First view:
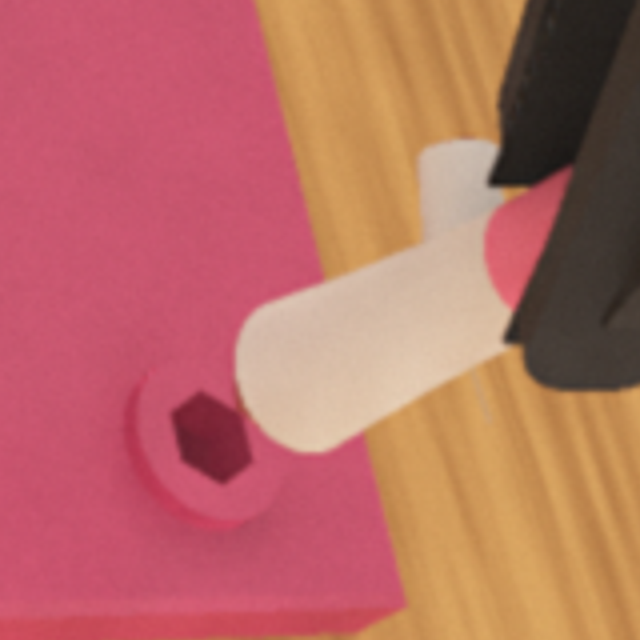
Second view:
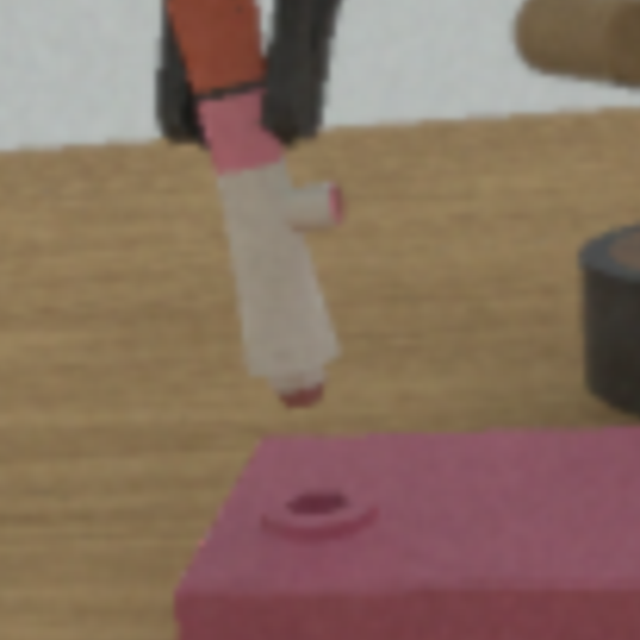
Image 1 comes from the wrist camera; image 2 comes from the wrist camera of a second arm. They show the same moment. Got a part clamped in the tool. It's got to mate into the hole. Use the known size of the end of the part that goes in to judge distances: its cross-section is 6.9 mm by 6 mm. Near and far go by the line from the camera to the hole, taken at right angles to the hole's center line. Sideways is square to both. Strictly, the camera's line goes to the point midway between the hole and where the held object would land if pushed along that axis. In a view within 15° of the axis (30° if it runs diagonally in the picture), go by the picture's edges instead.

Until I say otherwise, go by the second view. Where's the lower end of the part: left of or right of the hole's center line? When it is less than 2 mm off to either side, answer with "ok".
ok
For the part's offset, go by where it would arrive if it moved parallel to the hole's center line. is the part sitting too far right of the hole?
no
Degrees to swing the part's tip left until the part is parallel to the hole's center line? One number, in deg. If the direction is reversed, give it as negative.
7
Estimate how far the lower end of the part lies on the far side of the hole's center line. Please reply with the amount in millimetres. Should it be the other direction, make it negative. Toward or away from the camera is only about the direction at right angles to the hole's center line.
4.2
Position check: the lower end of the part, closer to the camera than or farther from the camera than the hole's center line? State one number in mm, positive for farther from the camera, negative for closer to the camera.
4.2
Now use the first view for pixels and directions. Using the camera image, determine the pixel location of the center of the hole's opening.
(212, 437)
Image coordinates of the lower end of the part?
(257, 396)
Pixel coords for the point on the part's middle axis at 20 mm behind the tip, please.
(447, 305)
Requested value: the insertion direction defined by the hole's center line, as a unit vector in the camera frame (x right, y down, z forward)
[-0.48, 0.32, 0.82]
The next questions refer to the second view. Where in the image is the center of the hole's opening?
(317, 503)
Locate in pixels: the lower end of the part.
(303, 403)
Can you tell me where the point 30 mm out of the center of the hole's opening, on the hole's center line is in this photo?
(294, 244)
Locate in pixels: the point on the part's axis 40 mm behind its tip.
(225, 56)
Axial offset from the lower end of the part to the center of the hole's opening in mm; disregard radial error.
10.5 mm
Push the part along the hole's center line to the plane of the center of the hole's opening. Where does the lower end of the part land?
(310, 490)
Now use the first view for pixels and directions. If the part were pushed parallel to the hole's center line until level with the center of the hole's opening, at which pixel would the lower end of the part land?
(173, 454)
